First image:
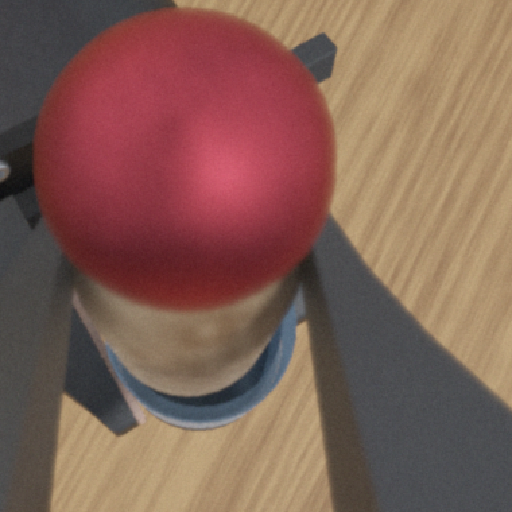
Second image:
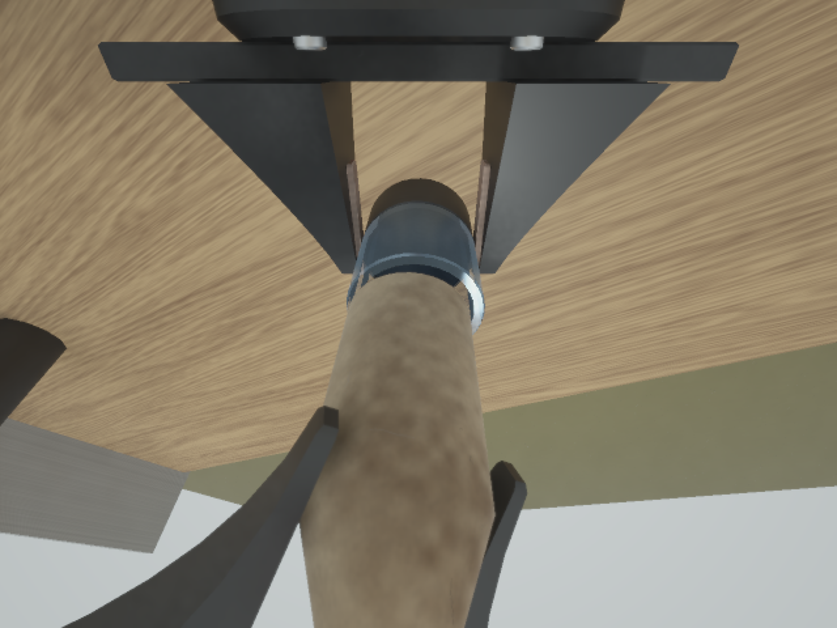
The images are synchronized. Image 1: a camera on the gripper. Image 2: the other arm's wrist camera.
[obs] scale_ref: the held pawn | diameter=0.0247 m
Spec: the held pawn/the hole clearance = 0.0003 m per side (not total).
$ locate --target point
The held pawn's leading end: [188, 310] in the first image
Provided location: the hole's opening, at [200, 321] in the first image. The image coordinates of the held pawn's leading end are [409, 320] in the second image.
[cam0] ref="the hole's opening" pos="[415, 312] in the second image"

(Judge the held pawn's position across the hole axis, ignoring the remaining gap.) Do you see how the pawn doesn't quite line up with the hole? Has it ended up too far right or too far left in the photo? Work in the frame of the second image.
It's ended up too far left.
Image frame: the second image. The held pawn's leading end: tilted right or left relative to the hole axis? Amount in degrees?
0 deg
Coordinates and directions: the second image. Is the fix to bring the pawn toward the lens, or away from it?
Away from the lens, 1.7 mm.
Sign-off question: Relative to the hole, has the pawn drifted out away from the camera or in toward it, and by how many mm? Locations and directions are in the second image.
In toward the camera, 1.7 mm
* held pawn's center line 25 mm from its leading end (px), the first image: [187, 272]
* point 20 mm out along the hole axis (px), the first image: [202, 295]
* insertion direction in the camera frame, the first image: [-0.01, 0.36, 0.93]
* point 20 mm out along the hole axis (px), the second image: [411, 391]
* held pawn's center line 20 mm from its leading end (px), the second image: [403, 406]
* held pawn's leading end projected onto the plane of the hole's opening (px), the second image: [410, 306]
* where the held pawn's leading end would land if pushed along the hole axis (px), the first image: [188, 315]
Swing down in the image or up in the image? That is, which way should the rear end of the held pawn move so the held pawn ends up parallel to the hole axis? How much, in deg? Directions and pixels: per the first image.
0 deg
